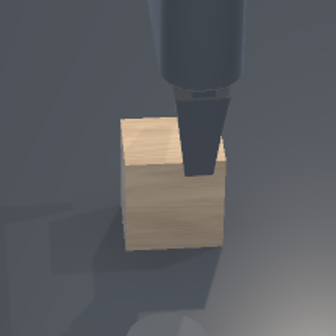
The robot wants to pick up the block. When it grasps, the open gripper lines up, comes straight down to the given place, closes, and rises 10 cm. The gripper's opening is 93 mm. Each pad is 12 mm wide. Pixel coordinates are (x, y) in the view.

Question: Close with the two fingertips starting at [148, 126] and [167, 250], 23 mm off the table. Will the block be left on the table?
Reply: No
